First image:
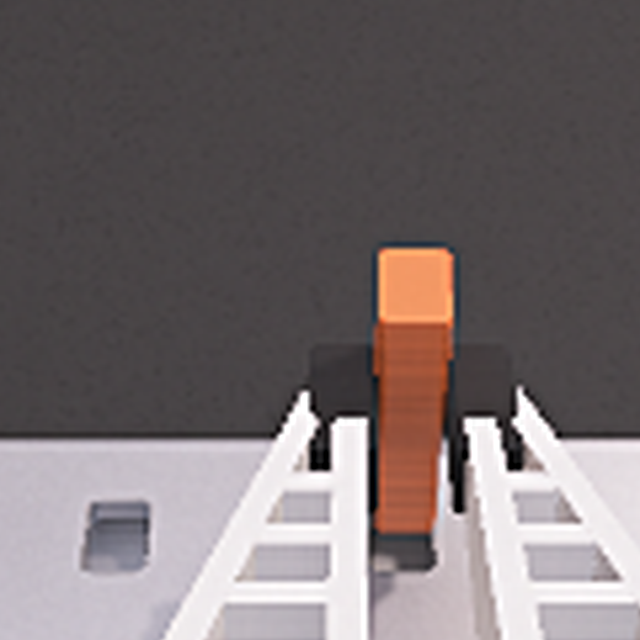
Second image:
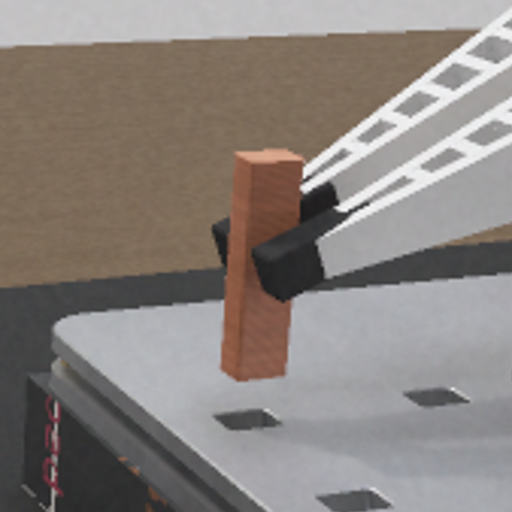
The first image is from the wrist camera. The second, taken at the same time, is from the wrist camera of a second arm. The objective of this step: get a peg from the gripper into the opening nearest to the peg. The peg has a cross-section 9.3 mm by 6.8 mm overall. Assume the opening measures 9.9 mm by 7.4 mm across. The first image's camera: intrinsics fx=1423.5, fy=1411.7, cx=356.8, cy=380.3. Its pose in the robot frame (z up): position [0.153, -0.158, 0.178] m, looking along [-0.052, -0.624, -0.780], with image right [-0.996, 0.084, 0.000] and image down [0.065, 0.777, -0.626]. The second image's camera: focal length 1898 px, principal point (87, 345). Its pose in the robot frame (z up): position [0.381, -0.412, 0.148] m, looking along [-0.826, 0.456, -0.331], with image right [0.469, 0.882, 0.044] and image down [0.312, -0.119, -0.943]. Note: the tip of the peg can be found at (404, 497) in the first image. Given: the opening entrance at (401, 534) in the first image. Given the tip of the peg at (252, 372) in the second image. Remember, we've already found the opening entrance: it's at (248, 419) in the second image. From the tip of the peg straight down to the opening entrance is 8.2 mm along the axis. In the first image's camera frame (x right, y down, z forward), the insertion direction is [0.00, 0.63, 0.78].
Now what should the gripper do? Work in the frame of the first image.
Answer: It's lined up and straight, so slide it straight in.
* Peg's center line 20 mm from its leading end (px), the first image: (410, 389)
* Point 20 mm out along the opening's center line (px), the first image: (406, 435)
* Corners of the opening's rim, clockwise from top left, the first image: (370, 500), (431, 500), (434, 570), (370, 570)
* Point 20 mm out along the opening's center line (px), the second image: (257, 303)
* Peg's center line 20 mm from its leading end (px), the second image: (261, 254)
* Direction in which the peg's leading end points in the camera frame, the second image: [-0.04, 0.94, 0.33]
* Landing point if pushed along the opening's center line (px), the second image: (249, 419)
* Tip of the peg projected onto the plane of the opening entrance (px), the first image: (402, 536)
